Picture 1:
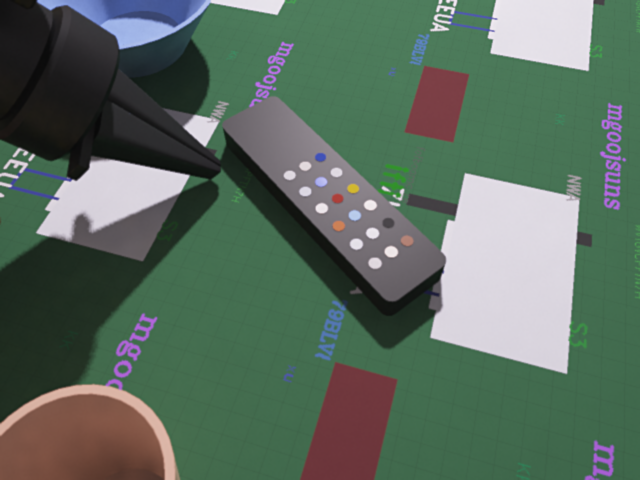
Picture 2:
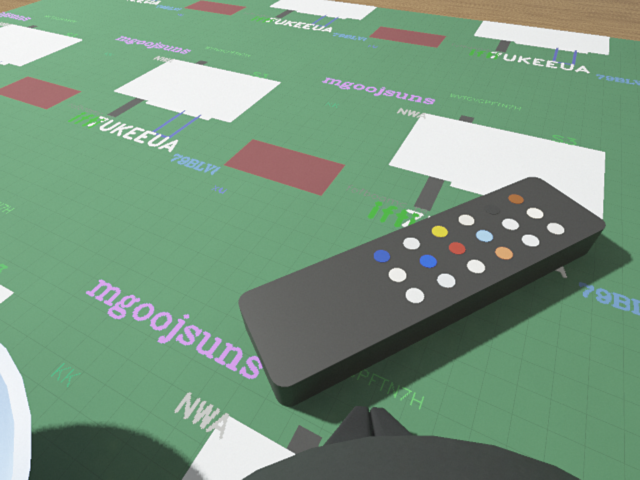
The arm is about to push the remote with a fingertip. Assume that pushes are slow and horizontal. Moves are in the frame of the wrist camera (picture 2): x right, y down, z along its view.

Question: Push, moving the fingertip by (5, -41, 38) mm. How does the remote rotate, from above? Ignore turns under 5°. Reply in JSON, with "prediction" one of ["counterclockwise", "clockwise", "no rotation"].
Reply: {"prediction": "clockwise"}

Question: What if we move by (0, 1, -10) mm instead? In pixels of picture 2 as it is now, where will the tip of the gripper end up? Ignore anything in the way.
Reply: (373, 436)

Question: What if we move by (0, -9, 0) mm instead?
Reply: (369, 394)

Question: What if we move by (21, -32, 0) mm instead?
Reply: (431, 328)
